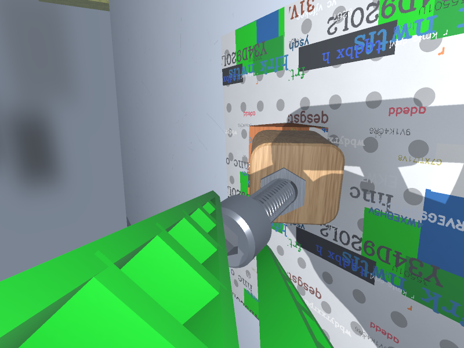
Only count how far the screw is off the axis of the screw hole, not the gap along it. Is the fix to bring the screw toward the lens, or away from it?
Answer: Away from the lens, 2.7 mm.
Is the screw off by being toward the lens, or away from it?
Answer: Toward the lens, 2.7 mm.
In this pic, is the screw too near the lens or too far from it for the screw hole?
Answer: Too near
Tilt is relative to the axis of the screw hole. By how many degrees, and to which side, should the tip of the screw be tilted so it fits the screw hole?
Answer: 26.7° to the left
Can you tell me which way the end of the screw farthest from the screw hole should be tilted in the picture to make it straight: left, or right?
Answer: Right
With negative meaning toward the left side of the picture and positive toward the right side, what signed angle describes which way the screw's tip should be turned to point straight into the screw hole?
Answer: -26.7°
